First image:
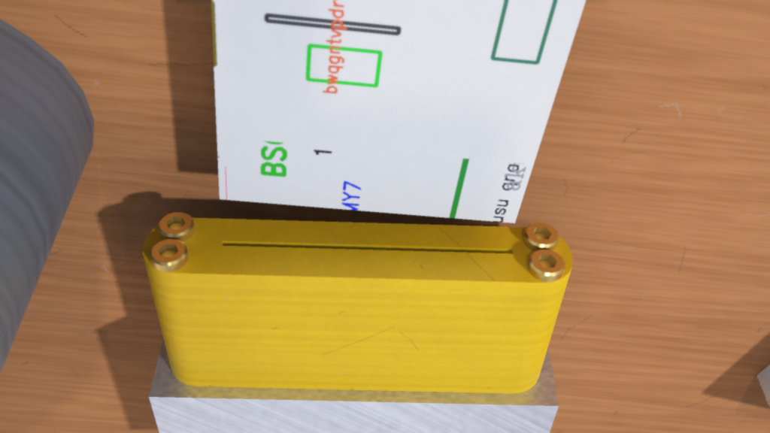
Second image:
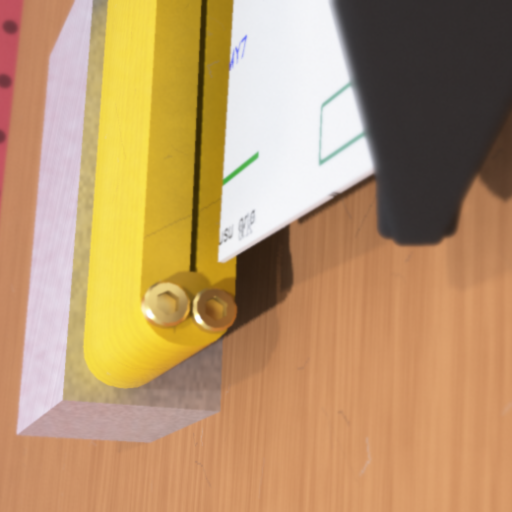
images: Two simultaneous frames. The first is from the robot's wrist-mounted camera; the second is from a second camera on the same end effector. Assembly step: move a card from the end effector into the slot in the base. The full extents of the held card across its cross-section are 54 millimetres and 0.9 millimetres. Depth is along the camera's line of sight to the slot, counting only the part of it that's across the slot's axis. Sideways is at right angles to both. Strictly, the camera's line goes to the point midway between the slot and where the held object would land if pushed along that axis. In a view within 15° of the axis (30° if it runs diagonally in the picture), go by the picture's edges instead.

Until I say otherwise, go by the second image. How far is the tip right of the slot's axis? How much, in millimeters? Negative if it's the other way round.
1.9
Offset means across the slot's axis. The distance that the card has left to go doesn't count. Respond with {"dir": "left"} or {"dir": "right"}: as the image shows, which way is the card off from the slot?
{"dir": "right"}
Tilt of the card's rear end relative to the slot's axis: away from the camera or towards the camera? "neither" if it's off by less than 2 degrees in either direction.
towards
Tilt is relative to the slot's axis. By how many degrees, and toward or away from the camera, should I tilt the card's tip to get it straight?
4 degrees, toward the camera.
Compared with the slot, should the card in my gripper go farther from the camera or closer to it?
It should go closer to the camera.
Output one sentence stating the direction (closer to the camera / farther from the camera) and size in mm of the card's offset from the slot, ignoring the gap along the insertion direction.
The card is 1.2 mm farther from the camera.
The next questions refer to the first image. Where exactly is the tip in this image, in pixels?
[369, 210]
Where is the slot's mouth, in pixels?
[368, 247]
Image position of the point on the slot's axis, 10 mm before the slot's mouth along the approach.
[369, 208]
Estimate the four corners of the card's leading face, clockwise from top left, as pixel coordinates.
[228, 197], [506, 219], [507, 223], [227, 200]
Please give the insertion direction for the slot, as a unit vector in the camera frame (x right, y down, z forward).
[-0.04, 0.72, 0.70]
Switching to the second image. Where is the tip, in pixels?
[231, 85]
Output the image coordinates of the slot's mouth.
[200, 102]
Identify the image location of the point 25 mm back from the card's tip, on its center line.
[297, 17]
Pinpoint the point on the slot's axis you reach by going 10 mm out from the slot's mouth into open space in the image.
[222, 75]
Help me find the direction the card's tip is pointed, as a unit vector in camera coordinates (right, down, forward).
[-0.46, 0.18, 0.87]
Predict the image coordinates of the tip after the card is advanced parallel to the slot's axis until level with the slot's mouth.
[214, 105]
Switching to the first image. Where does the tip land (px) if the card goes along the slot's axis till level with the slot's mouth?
[368, 238]
